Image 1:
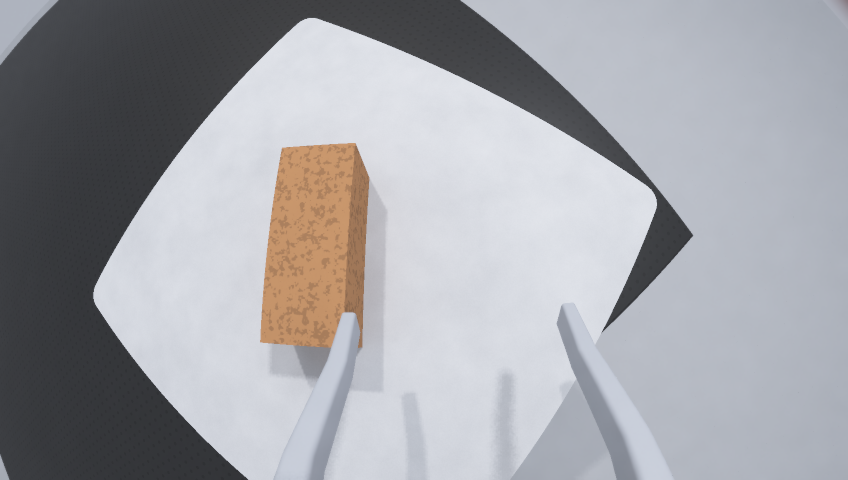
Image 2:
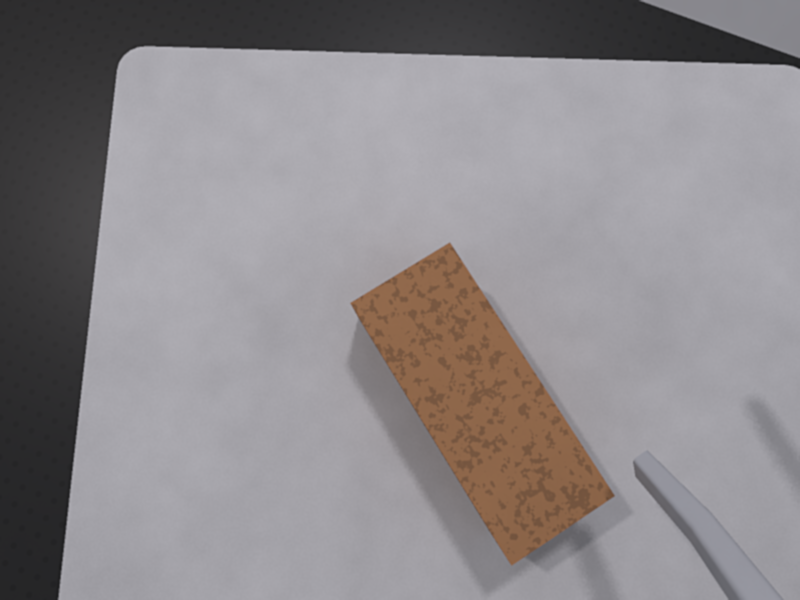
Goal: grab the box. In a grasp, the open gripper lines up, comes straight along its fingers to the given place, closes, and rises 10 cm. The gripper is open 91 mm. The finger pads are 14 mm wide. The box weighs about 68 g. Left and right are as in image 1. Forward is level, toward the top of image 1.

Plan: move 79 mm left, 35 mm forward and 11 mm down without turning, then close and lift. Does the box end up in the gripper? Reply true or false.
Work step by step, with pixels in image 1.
Open fingertips: (226, 252) and (388, 247)
Their height above the table: 60 mm
Way in: clear.
Between the pads: nothing. They close 8 mm to the side of it.
Answer: false

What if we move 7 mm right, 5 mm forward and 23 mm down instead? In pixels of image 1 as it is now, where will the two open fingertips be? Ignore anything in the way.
(381, 316) and (557, 308)

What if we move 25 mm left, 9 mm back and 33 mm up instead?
(275, 338) and (521, 334)

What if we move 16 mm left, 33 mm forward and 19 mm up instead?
(315, 240) and (531, 232)

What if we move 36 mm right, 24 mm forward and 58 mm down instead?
(438, 289) and (582, 281)

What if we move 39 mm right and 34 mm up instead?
(447, 319) and (670, 300)

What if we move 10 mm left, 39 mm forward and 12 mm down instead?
(346, 246) and (527, 239)

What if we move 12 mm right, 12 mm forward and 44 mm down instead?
(396, 307) and (554, 299)

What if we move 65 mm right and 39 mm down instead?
(491, 326) and (637, 313)
